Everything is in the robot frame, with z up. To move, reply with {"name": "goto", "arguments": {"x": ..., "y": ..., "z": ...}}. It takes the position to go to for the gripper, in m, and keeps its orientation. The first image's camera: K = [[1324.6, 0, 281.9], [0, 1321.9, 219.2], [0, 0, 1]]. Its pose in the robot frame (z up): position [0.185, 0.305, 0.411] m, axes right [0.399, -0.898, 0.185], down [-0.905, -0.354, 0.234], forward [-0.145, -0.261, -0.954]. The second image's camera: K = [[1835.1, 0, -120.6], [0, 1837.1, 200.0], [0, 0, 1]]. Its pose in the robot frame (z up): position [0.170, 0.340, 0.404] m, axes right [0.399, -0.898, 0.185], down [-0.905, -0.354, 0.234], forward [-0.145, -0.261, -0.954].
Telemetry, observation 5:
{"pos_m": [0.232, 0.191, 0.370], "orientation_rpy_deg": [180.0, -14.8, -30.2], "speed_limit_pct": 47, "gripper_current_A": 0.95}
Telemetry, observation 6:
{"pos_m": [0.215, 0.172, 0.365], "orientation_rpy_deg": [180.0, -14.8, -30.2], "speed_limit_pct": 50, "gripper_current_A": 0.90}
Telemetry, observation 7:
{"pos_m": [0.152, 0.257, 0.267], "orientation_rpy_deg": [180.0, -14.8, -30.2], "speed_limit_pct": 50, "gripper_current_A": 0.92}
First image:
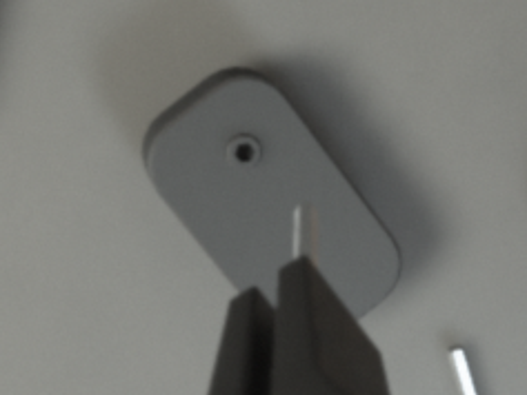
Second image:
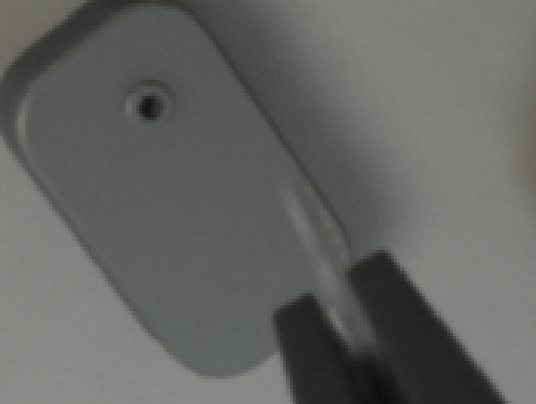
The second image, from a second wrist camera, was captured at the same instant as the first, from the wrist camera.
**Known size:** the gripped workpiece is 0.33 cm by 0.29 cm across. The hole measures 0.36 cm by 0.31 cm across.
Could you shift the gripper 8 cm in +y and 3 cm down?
{"name": "goto", "arguments": {"x": 0.152, "y": 0.337, "z": 0.237}}
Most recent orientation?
[180.0, -14.8, -30.2]
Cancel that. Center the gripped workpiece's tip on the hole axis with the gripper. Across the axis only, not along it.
{"name": "goto", "arguments": {"x": 0.152, "y": 0.261, "z": 0.267}}
